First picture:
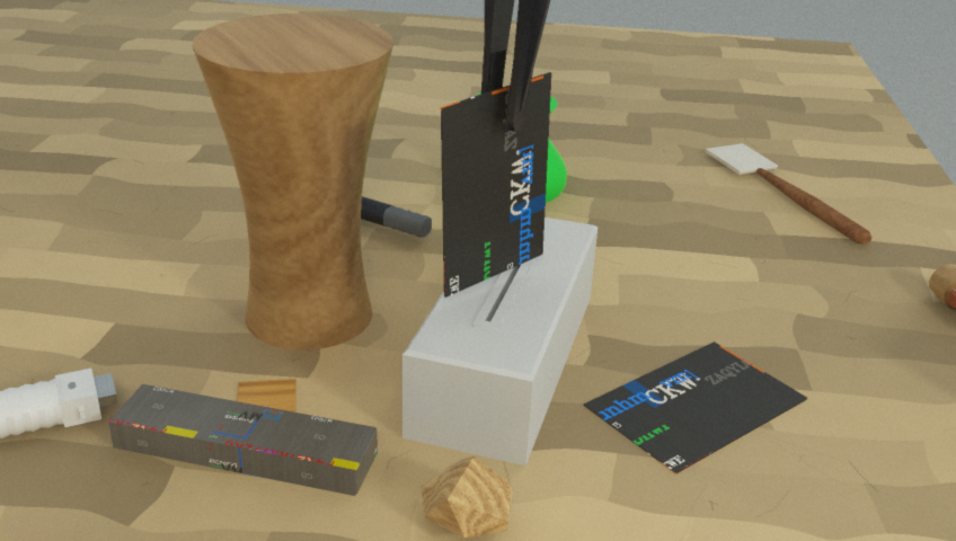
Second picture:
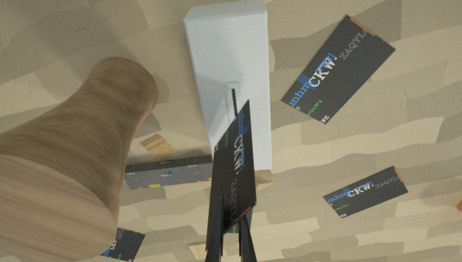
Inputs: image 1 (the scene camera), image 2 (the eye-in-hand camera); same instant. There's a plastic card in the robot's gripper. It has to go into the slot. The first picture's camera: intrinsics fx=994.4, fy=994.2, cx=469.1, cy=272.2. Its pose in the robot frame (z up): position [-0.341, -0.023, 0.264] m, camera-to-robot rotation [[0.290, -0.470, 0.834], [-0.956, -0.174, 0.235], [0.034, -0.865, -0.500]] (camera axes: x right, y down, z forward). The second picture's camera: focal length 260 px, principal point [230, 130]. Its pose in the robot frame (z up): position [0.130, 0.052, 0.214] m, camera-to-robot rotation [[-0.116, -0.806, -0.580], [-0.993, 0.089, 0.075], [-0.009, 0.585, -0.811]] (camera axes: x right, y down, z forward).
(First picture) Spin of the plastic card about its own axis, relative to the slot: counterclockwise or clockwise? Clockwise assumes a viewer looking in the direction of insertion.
Clockwise

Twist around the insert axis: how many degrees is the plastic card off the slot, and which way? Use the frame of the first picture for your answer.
35°, clockwise
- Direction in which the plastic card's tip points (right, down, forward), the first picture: [0.00, 0.83, 0.56]
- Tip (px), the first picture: [495, 275]
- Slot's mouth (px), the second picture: [236, 120]

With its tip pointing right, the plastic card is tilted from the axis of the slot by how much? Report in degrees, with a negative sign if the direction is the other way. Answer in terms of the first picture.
2
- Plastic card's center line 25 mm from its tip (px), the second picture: [229, 147]
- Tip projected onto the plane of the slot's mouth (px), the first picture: [494, 286]

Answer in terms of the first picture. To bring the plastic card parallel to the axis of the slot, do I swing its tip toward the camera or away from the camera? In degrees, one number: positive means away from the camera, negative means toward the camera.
-4

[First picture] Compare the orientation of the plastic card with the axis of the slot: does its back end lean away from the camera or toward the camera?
Toward
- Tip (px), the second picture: [230, 125]
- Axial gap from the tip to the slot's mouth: 0.0055 m
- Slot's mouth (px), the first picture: [505, 288]
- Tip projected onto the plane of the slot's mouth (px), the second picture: [230, 121]
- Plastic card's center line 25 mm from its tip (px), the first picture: [495, 225]

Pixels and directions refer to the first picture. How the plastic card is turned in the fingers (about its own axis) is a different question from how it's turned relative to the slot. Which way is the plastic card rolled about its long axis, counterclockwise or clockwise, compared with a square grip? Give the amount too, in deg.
29 deg clockwise
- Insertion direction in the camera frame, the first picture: [-0.03, 0.87, 0.50]
